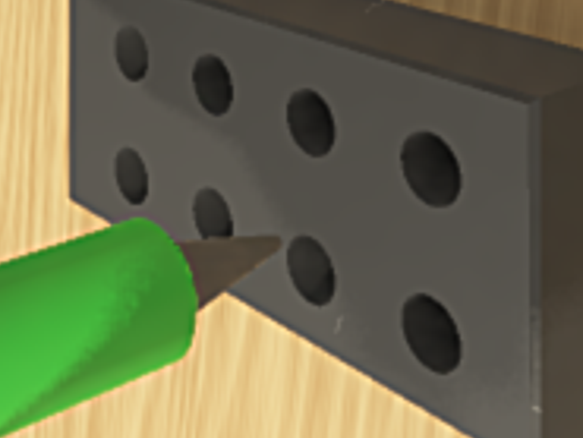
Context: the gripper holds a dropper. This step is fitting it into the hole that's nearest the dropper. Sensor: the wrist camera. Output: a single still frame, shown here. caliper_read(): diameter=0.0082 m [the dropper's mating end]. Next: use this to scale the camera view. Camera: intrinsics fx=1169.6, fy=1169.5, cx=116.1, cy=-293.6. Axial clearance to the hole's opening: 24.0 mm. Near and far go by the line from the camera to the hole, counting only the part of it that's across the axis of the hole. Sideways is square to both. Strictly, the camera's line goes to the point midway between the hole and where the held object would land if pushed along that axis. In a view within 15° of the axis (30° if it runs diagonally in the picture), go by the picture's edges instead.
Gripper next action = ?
Move the dropper 1.5 mm up in the image and 2.6 mm towards the camera. Then slide it straight in.
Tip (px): (277, 242)
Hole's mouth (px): (430, 168)
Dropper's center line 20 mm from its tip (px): (129, 298)
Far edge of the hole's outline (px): (405, 178)
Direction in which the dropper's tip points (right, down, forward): [0.80, 0.00, 0.60]
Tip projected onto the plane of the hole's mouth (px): (421, 187)
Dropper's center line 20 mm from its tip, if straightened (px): (129, 298)
